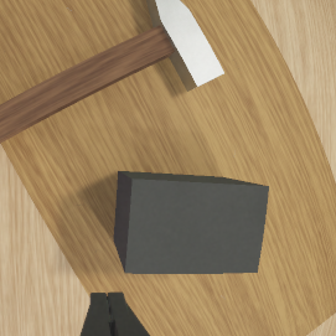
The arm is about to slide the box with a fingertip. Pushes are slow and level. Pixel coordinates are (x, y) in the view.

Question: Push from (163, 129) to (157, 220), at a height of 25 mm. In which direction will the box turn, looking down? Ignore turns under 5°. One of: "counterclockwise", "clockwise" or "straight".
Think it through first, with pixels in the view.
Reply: In the view, it goes mostly down.
The center of mass is at (183, 217). Projected to the push's height, it's at (176, 213).
The push's line passes left of the center of mass.
Pushing down, left of the center of mass, turns it counterclockwise.
Answer: counterclockwise
